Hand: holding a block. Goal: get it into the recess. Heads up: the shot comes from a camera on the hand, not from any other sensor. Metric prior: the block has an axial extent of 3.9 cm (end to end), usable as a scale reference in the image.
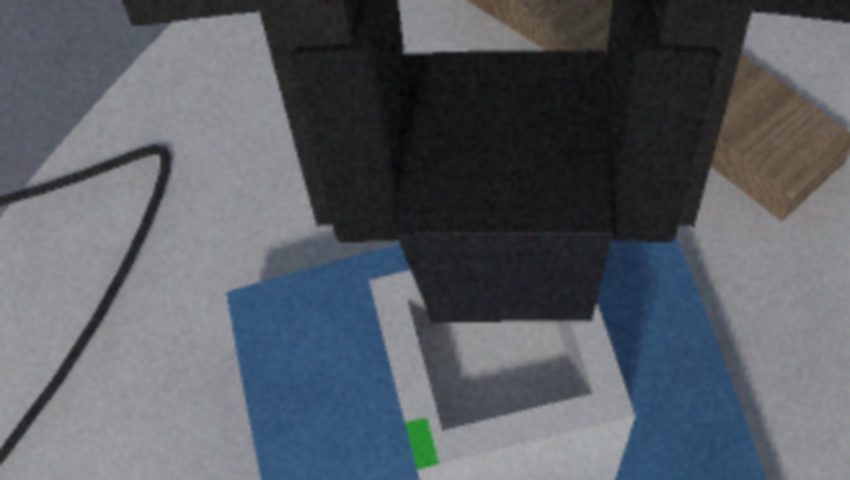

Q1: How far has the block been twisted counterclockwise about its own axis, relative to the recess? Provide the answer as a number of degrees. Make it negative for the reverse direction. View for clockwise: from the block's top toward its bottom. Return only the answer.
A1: -15

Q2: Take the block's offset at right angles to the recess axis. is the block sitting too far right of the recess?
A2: yes

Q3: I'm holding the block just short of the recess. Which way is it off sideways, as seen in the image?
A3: Right.

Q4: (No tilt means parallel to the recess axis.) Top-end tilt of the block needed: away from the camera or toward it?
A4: The top end needs tilting 13° away from the camera.

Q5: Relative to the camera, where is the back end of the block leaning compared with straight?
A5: Toward the camera

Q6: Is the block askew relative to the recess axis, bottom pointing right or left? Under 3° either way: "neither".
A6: neither

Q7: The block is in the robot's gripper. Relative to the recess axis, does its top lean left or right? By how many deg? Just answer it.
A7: 1° left

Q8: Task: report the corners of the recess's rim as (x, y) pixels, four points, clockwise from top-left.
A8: x=406, y=298, x=550, y=264, x=593, y=393, x=442, y=430

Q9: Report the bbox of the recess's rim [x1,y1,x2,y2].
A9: [406, 264, 593, 430]

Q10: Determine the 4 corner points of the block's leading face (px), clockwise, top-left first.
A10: x=433, y=178, x=588, y=176, x=591, y=321, x=432, y=323

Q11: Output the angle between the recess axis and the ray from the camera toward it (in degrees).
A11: 26

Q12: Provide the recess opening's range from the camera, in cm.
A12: 17.9 cm

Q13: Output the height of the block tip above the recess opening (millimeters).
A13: 34.2

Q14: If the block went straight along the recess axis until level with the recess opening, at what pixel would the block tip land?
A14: x=511, y=345

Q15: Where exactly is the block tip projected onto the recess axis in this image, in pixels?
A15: x=495, y=245

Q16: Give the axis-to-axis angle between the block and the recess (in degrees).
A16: 13
